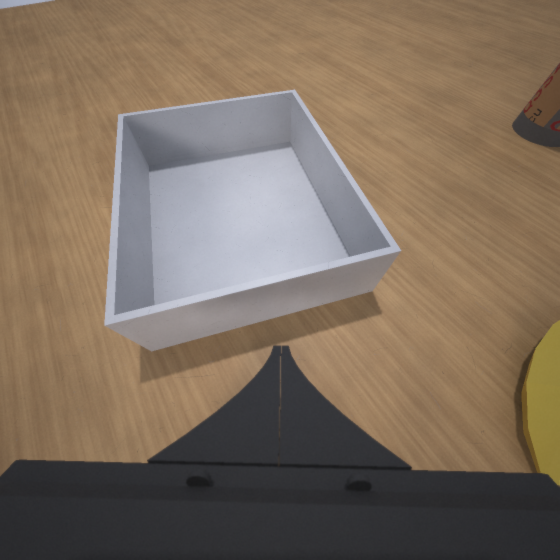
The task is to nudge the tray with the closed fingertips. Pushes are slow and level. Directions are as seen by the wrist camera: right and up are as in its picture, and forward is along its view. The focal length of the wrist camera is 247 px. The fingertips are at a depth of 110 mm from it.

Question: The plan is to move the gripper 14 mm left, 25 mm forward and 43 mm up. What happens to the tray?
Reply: It slides along with almost no turn.
